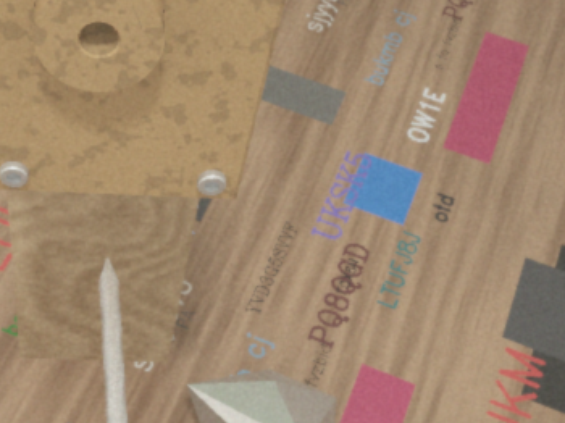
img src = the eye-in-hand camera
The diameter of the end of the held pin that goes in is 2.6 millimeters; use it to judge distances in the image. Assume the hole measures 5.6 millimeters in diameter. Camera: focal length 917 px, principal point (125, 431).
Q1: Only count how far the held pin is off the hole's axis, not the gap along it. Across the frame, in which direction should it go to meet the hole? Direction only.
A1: left

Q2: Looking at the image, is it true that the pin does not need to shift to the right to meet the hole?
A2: Yes

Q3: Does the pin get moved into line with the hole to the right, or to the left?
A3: left

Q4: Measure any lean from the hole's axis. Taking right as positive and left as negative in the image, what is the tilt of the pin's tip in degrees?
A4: -3°

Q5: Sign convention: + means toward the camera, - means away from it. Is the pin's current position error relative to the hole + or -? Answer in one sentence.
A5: The error is -.

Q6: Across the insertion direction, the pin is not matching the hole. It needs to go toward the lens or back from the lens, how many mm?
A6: Toward the lens, 10 mm.

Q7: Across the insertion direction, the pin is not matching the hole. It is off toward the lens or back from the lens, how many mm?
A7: Back from the lens, 10 mm.

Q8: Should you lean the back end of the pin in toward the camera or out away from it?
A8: away
